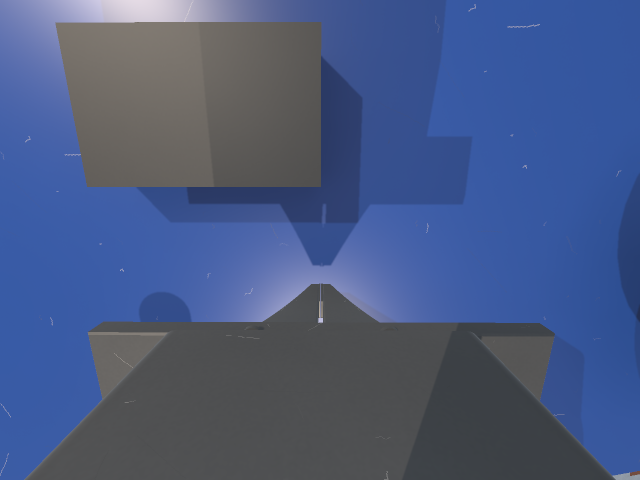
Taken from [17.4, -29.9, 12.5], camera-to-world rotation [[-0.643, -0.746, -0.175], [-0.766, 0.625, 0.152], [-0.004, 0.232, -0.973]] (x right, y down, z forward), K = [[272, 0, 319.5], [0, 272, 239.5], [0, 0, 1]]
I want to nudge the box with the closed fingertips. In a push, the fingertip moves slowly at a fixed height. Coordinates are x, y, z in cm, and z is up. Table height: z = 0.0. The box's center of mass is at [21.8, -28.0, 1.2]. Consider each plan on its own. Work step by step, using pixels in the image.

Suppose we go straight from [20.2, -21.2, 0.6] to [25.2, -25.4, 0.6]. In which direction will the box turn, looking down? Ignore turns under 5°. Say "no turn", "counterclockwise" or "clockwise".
Center of mass: [210, 117]
Path: [136, 252] to [110, 94]
Looking along the push, its line passes 4.2 cm left of the center of mass.
Pushing on the left turns it clockwise.
Answer: clockwise

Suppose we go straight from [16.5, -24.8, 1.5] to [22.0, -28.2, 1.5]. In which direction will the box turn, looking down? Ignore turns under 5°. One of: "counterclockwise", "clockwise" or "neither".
Center of mass: [210, 117]
Path: [242, 270] to [206, 108]
The line of the push goes through the center of mass.
That leaves almost no lever to turn it.
Answer: neither
